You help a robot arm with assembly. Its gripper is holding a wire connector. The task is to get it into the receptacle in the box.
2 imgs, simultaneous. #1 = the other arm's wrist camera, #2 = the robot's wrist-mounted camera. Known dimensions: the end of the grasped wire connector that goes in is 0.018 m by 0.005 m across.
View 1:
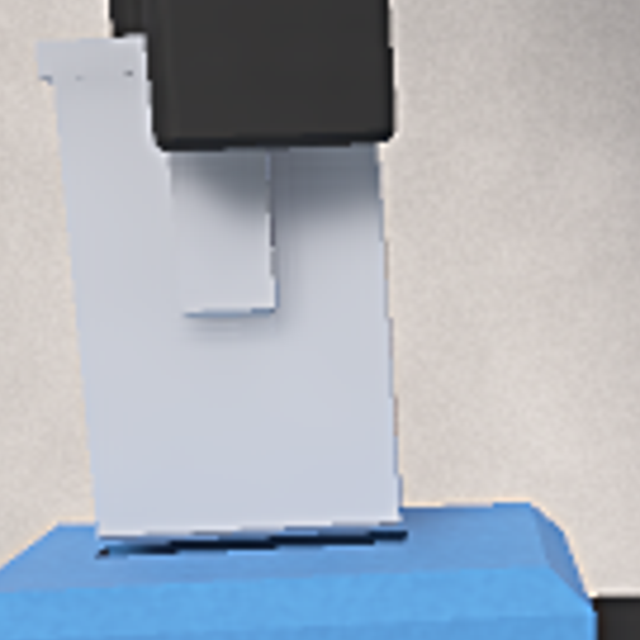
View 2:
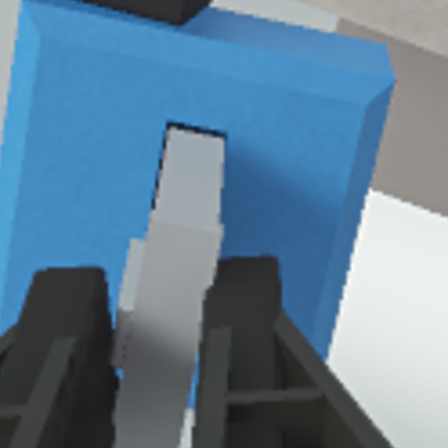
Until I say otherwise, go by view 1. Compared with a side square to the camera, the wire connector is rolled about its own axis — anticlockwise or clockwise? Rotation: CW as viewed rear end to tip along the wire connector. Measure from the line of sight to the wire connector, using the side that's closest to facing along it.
clockwise
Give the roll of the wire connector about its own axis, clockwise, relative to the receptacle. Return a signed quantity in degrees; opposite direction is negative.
0
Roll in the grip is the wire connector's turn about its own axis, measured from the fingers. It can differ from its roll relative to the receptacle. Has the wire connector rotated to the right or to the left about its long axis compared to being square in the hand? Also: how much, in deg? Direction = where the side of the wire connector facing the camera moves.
left, 15°
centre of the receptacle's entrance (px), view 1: (253, 543)
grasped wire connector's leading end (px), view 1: (252, 528)
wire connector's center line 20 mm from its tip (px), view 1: (225, 185)
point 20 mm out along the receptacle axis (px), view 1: (227, 200)
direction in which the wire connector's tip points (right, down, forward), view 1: [0.05, 0.96, 0.27]
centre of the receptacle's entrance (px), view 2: (179, 223)
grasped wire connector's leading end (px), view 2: (179, 226)
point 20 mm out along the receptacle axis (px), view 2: (168, 303)
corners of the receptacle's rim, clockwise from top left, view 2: (166, 120), (228, 132), (190, 321), (132, 310)
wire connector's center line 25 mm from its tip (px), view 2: (165, 330)
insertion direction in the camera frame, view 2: [-0.03, -0.45, 0.89]
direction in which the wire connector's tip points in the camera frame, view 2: [-0.03, -0.45, 0.89]
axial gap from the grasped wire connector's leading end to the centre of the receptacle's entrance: 1 mm
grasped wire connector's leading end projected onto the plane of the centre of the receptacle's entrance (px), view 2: (179, 223)
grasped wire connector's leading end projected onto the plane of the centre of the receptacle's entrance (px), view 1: (253, 543)
